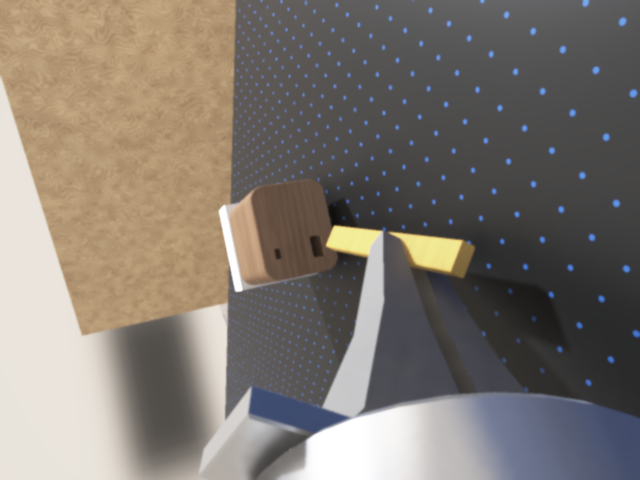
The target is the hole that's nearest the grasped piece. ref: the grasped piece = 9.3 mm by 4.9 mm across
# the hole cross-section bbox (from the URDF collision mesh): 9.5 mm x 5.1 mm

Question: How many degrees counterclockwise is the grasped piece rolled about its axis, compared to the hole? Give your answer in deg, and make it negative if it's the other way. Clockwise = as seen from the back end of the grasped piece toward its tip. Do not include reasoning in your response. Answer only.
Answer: -33

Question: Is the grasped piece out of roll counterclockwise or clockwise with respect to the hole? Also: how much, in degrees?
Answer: clockwise, 33°

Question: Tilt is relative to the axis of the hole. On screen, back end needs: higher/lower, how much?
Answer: Higher, 12°

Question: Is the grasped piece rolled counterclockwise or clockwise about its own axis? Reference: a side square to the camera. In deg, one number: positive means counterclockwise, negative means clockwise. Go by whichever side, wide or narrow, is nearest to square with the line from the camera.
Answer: -14

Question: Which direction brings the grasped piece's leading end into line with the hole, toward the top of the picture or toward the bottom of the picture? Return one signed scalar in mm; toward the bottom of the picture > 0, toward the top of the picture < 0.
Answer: 0.9
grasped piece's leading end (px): [335, 238]
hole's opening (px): [317, 246]
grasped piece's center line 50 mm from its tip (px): [402, 249]
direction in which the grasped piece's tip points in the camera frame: [-0.41, -0.08, 0.91]
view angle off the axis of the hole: 22°
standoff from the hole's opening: 21.1 mm
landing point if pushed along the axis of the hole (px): [316, 244]
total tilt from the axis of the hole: 12°
